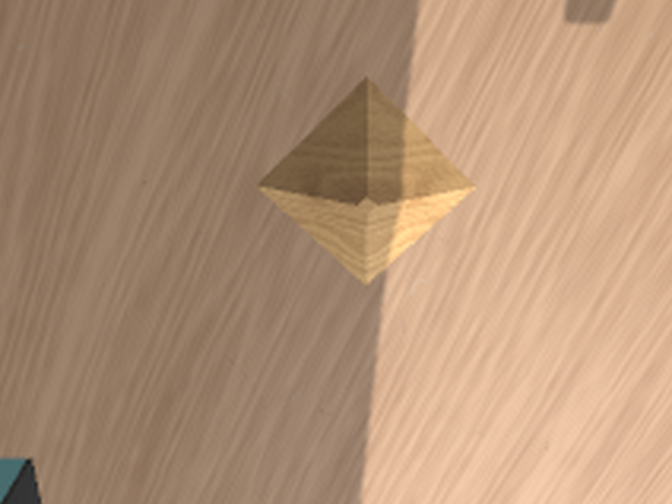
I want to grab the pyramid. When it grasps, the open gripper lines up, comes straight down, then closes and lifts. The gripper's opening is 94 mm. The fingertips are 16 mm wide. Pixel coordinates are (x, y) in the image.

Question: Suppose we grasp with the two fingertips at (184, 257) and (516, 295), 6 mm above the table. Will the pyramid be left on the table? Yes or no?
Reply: Yes
